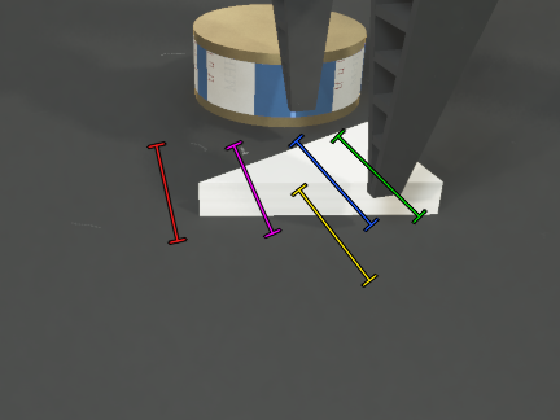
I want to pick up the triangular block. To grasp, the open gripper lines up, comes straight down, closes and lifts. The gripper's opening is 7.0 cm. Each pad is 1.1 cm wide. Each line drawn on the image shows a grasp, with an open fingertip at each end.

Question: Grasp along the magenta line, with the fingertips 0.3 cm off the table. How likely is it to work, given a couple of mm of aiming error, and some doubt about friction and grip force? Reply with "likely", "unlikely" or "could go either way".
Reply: likely
